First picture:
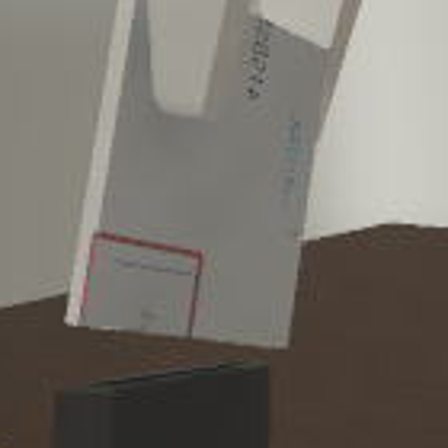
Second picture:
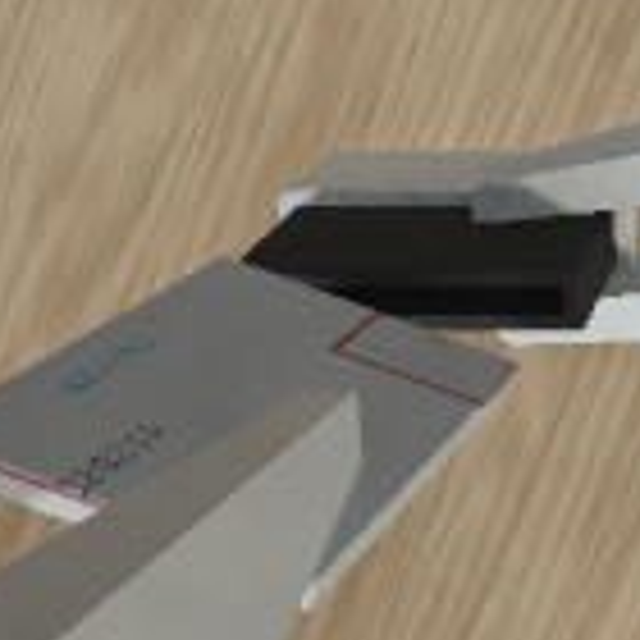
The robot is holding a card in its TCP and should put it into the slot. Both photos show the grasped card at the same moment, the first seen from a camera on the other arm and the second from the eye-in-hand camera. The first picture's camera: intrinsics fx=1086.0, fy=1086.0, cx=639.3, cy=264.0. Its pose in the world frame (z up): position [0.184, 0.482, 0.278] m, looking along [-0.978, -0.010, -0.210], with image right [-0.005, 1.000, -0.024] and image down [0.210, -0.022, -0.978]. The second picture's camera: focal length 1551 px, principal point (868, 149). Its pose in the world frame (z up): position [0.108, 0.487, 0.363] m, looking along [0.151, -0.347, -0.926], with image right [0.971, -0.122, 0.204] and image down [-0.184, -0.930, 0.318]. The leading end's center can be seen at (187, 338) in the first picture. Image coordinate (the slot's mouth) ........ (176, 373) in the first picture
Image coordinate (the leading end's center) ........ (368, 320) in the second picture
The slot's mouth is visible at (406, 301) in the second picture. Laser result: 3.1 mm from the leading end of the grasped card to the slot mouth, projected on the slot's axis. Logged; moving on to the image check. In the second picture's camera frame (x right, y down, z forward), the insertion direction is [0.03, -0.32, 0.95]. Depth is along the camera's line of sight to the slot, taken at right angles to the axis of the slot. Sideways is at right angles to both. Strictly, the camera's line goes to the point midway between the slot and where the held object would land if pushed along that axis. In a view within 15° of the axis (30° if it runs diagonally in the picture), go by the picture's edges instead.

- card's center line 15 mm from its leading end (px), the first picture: (211, 180)
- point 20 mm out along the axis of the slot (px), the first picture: (181, 155)
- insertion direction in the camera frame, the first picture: [-0.01, 1.00, -0.02]
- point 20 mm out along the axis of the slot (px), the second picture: (311, 429)
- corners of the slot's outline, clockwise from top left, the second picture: (246, 287), (562, 285), (565, 315), (251, 317)
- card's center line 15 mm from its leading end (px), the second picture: (267, 400)
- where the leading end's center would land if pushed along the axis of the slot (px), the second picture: (382, 303)
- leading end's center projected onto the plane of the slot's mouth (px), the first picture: (186, 371)

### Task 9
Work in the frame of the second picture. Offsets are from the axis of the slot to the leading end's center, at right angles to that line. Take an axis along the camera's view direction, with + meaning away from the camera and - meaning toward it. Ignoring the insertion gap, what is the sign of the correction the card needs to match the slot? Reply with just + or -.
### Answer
-

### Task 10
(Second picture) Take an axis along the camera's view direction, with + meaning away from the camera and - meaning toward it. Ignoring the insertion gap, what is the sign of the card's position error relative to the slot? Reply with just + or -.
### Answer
+

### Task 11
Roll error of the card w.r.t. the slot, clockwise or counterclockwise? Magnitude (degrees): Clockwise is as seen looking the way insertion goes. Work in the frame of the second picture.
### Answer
19° clockwise

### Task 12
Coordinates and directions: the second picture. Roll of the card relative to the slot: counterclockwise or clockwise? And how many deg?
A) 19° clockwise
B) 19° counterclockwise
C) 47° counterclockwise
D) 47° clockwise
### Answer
A

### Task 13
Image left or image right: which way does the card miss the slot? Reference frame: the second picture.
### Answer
Image left

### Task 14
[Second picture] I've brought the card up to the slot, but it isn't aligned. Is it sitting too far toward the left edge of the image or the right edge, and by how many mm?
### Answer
The left edge, 1.4 mm

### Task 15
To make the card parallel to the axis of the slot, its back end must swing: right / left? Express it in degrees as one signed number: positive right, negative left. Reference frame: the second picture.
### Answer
8

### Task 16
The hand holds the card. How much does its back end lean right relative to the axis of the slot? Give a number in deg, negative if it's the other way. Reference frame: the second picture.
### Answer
-8

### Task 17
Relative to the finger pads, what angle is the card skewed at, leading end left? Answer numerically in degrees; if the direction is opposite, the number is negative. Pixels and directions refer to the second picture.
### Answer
-6

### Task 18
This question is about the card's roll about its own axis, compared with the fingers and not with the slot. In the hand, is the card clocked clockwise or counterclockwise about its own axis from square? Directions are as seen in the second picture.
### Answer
clockwise
